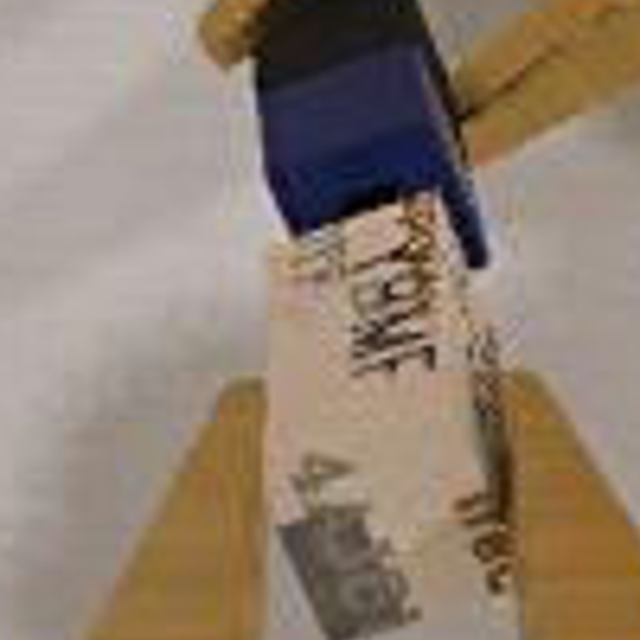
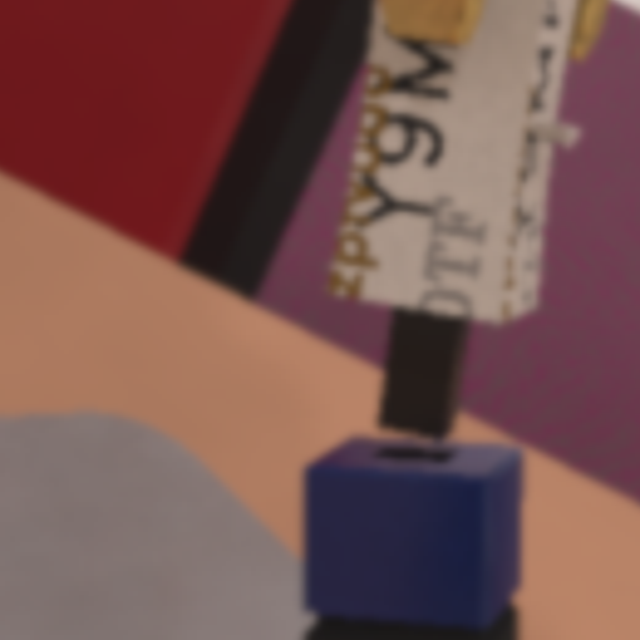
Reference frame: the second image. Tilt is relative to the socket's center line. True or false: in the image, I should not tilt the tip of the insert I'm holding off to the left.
True
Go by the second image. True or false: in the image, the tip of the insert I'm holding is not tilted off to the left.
False
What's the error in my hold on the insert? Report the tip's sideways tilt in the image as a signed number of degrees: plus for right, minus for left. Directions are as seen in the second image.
-7°
